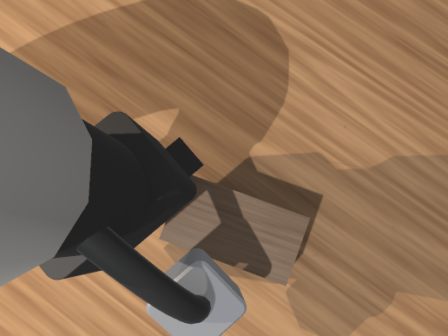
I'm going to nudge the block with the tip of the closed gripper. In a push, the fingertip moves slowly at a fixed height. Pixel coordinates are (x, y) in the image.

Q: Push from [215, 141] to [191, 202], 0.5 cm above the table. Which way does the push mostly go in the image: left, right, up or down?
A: down

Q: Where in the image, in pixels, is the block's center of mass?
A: [238, 228]

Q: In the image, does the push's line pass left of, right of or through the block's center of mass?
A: Left of it

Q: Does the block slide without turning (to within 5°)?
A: No.
